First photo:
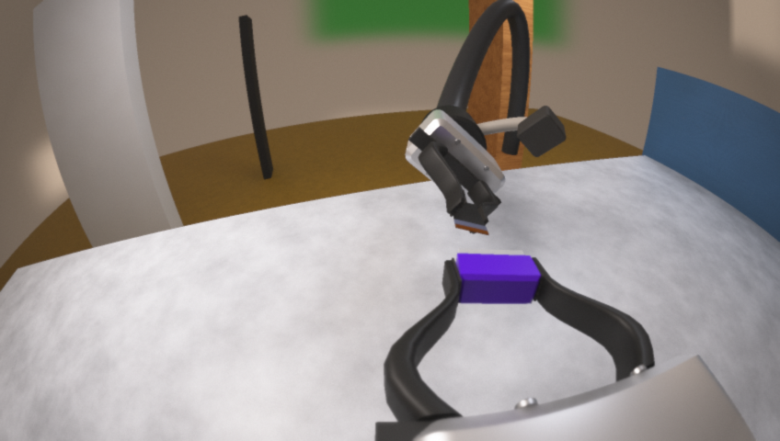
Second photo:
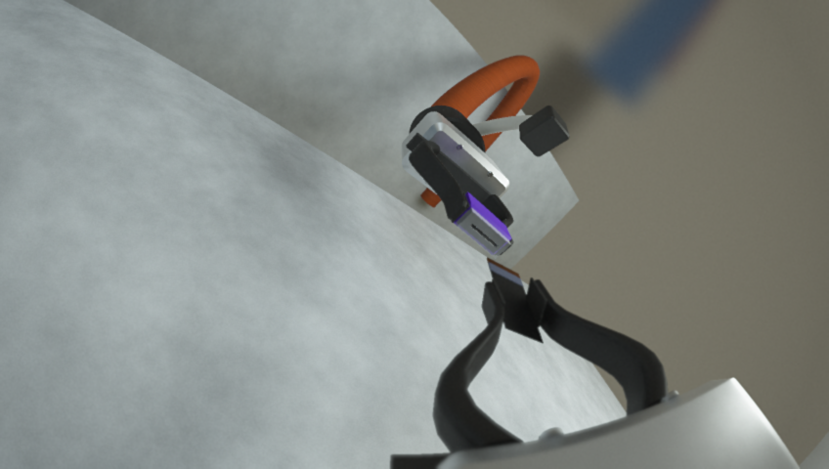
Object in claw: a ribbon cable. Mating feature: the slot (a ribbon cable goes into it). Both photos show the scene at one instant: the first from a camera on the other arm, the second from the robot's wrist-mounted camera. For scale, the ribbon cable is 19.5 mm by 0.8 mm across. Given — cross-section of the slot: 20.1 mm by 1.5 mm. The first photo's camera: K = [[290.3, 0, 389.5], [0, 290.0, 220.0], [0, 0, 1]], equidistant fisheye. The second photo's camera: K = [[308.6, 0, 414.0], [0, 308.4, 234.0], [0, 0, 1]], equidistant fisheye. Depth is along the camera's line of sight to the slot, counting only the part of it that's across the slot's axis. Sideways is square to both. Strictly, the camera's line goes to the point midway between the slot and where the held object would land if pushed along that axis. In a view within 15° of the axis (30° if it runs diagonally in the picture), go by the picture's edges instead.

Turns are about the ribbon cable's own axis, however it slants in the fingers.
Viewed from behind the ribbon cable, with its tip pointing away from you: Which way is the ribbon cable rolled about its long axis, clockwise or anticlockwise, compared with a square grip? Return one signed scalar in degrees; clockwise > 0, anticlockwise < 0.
28
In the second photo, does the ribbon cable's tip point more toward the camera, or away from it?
away
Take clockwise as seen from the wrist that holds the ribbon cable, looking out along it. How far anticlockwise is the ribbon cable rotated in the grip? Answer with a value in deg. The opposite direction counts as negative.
-28
